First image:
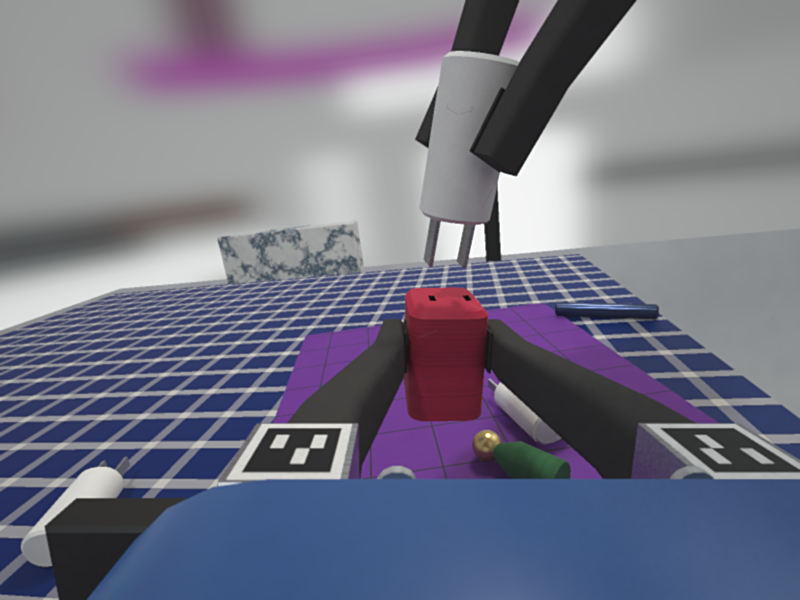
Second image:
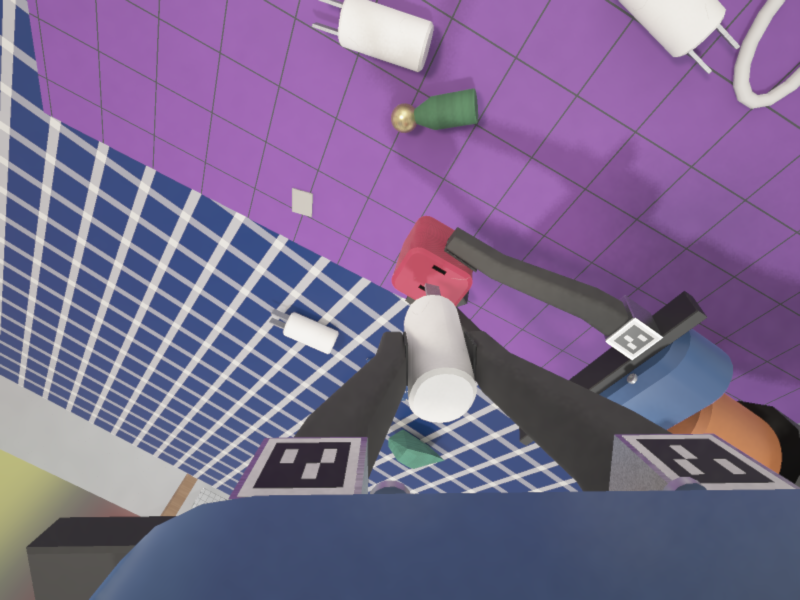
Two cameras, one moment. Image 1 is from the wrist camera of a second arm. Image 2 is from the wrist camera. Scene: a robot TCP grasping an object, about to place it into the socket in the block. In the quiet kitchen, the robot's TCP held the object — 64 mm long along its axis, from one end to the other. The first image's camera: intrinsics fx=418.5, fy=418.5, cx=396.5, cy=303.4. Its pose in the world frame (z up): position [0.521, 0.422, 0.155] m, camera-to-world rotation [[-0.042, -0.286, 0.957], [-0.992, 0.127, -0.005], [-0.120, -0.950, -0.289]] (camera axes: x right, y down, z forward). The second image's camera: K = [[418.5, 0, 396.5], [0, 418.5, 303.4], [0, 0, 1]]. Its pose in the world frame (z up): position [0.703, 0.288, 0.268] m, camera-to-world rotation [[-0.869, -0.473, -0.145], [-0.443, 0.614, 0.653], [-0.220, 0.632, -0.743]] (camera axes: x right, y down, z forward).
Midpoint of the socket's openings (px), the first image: (449, 298)
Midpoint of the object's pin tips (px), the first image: (444, 264)
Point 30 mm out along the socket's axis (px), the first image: (453, 213)
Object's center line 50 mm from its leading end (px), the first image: (474, 109)
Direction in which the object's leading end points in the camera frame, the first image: [-0.13, 0.90, 0.41]
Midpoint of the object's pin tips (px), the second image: (427, 297)
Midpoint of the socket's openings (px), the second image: (432, 279)
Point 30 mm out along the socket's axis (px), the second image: (425, 316)
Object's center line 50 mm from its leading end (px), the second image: (438, 370)
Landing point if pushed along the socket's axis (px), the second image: (429, 283)
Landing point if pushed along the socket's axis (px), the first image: (443, 298)
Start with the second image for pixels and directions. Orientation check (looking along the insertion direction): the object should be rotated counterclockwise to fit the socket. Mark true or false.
False
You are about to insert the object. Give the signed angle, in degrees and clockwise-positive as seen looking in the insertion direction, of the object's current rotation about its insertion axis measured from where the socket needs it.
-12°
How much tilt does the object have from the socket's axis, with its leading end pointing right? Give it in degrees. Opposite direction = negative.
-10
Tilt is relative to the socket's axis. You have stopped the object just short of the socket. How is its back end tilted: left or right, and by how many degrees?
Right, 10°
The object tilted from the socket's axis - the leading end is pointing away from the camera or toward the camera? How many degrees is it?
Away, 4 degrees
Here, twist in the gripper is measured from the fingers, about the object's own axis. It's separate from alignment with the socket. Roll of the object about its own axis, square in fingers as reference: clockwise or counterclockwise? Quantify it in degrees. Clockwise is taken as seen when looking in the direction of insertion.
Clockwise, 16 degrees
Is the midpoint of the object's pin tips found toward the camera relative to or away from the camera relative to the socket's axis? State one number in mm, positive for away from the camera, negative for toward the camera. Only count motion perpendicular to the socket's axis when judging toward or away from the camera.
2.1
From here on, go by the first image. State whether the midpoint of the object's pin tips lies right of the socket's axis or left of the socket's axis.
Left
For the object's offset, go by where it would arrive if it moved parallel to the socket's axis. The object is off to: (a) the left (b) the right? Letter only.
a
